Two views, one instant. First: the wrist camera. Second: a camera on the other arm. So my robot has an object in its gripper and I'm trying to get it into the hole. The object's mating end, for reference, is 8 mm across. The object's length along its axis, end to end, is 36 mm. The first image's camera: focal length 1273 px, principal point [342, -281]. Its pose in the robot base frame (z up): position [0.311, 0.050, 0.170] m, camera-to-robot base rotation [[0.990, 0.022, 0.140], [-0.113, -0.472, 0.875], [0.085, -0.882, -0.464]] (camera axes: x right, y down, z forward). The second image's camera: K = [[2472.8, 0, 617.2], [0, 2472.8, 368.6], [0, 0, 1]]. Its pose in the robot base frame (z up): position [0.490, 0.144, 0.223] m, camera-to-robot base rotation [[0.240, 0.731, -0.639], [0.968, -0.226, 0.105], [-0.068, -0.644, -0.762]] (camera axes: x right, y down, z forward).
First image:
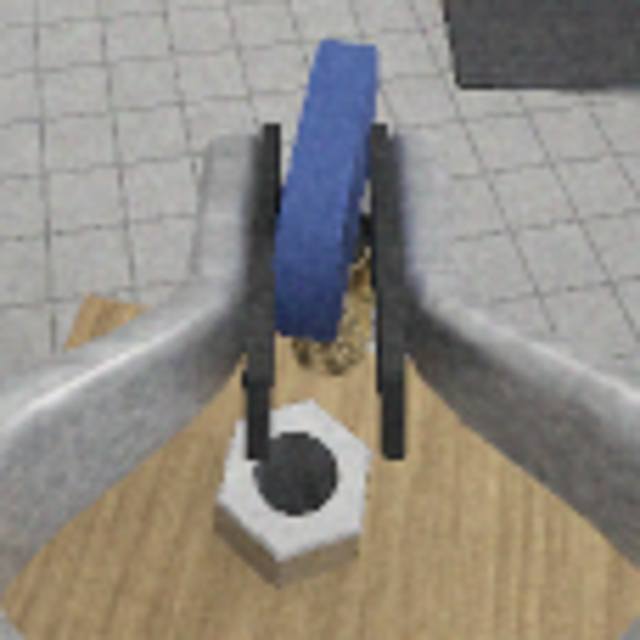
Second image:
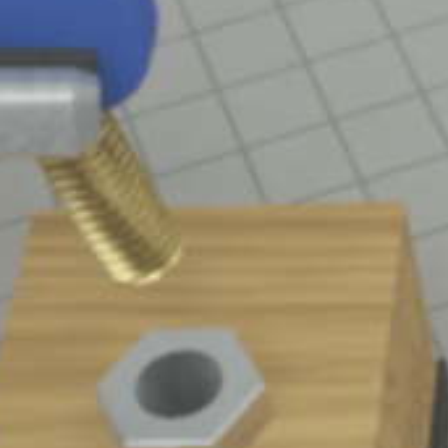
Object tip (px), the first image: [329, 337]
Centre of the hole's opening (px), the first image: [296, 472]
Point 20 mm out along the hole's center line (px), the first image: [310, 345]
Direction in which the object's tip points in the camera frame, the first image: [-0.01, 0.78, 0.63]
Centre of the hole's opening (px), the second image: [178, 383]
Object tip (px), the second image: [145, 257]
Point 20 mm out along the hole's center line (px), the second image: [134, 244]
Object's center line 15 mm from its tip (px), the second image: [75, 138]
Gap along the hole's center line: 19.9 mm
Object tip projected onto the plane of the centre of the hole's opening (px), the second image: [188, 396]
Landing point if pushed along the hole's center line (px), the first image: [313, 464]
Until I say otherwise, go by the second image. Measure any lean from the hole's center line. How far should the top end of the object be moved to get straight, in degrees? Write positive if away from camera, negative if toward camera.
-7°
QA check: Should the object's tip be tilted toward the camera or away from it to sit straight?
The tip should be tilted 7° away from the camera.
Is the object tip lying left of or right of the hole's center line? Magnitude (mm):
0.5 mm right
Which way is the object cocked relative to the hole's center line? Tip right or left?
Right
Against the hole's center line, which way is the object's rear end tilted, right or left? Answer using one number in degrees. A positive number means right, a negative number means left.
-10
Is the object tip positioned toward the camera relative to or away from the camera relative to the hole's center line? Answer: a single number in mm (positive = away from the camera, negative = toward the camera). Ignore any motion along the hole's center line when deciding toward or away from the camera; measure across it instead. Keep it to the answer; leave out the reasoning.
-2.0
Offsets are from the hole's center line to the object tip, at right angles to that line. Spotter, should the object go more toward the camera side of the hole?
No
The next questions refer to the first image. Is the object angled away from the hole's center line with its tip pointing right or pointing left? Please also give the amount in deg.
3 degrees right
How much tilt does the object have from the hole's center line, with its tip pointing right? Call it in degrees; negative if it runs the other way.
3
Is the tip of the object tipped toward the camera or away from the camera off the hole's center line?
Away
